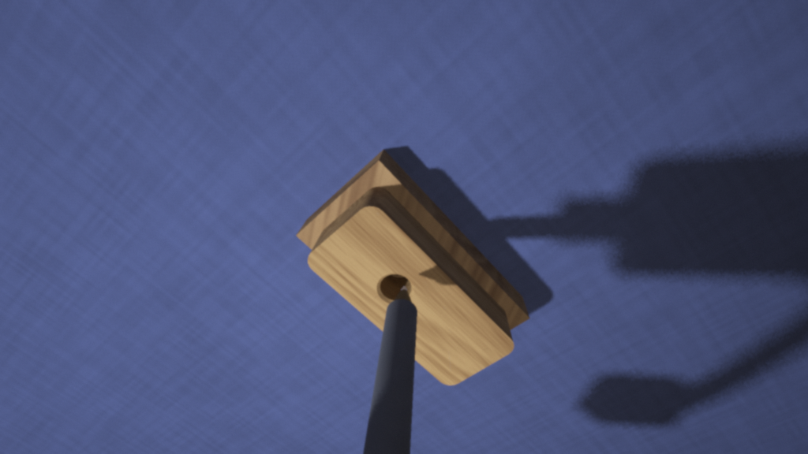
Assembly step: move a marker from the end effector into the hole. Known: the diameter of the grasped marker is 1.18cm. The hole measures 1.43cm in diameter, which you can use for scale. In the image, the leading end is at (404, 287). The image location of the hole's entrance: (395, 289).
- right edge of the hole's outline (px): (411, 291)
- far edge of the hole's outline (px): (393, 302)
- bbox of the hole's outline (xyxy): [379, 275, 411, 302]
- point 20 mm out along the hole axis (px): (391, 318)
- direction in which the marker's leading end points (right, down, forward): [0.06, -0.44, 0.90]
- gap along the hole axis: 10 mm
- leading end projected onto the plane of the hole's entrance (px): (406, 274)

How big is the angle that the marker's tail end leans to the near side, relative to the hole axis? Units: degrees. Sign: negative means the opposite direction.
0

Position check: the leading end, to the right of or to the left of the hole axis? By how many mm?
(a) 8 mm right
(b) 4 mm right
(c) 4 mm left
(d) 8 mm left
b

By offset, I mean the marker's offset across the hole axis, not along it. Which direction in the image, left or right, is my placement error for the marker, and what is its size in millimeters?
Right, 4 mm

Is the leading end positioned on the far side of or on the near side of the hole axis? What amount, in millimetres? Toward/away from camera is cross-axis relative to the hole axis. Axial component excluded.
9 mm to the near side

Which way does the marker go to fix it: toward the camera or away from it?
Away from the camera, 9 mm.

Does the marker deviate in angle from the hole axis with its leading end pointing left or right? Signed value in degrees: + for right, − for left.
0
